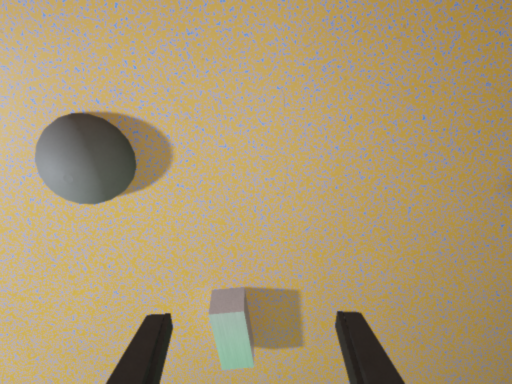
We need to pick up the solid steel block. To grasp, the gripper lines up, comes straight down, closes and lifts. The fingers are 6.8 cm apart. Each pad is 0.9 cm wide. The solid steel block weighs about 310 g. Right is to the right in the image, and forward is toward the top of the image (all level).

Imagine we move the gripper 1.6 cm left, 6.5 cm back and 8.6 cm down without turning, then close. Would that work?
No

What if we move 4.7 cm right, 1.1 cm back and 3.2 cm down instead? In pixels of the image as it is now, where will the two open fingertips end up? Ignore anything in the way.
(279, 283) and (411, 282)
